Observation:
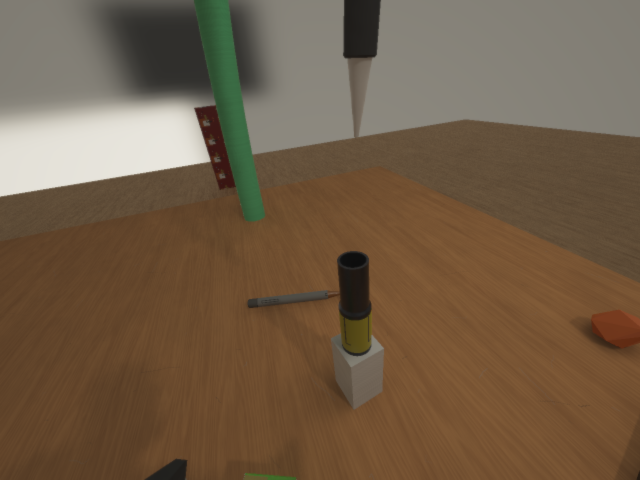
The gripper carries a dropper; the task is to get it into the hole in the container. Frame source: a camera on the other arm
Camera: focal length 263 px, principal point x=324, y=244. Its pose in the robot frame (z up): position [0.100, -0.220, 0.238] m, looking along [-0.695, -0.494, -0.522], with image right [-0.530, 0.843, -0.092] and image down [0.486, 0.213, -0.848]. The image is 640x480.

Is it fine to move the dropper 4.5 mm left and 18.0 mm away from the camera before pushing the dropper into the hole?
Not yet. That move goes the wrong way. Tilt the dropper's top 4.2 degrees left and 2.8 degrees away from the camera, pivoting on its leading end. Shift the dropper 4.5 mm left and 18.0 mm towards the camera. Then push it straight in.
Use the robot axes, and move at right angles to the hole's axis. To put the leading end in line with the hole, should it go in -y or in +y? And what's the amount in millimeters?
+y, 4.3 mm
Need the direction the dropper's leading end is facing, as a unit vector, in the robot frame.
[-0.01, -0.09, -1.00]
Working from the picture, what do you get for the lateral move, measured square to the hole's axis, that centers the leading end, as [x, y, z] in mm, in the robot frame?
[18.1, 4.3, 0.0]
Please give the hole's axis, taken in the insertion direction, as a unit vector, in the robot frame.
[0.00, 0.00, -1.00]
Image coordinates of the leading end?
x=356, y=136
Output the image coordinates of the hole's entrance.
x=353, y=259
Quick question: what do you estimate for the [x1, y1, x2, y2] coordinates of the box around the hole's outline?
[339, 252, 366, 267]
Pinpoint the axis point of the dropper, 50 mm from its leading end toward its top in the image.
x=361, y=17
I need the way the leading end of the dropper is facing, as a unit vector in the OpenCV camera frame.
[0.02, 0.82, 0.57]
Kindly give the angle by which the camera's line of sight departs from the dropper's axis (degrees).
77.4 degrees
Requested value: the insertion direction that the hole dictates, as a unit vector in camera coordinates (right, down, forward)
[0.09, 0.85, 0.52]
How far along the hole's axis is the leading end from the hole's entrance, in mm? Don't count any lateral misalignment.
70.1 mm
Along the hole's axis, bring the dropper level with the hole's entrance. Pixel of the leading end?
x=359, y=244
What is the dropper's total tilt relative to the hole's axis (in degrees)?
5.0 degrees
